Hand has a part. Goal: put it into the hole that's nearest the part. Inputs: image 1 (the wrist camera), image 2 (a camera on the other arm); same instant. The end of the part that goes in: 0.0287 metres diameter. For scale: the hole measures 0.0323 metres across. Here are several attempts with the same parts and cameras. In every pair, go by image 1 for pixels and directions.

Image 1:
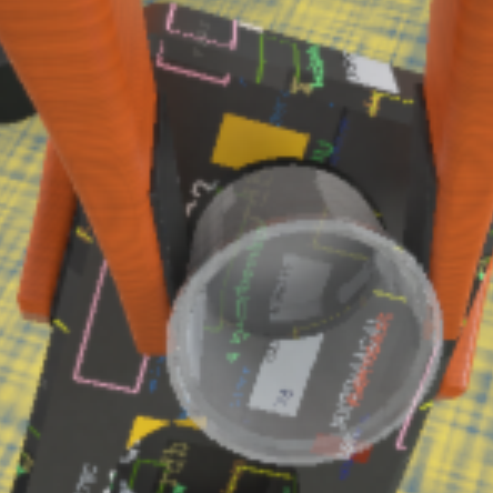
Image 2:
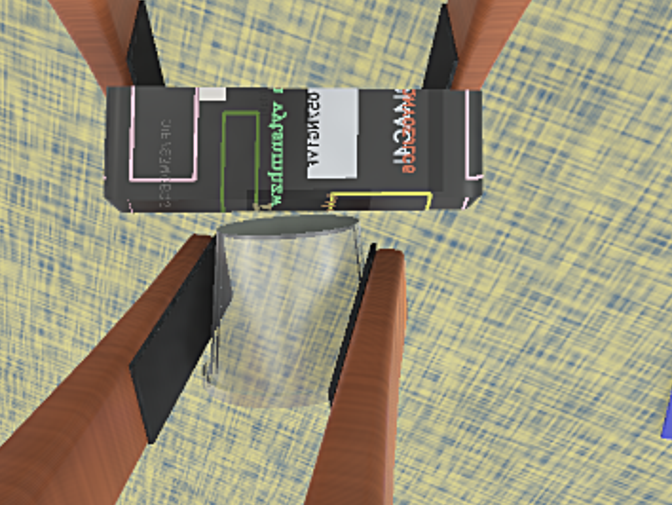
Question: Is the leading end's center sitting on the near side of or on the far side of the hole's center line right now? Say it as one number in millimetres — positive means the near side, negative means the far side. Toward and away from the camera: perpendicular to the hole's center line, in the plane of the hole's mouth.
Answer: 3
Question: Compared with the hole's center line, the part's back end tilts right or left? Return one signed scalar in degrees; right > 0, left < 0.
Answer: 4

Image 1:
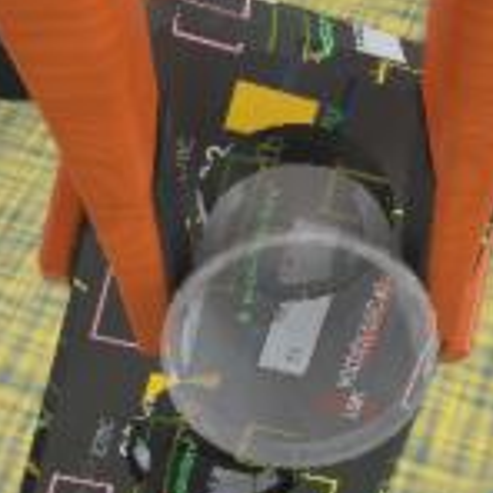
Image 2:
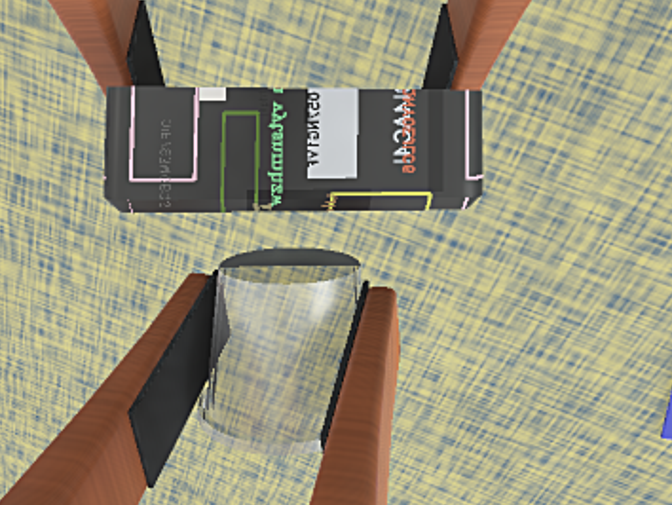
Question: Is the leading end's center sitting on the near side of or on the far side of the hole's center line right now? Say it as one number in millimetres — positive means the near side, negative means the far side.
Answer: 1
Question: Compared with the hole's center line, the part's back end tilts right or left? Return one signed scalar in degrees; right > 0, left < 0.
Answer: 0
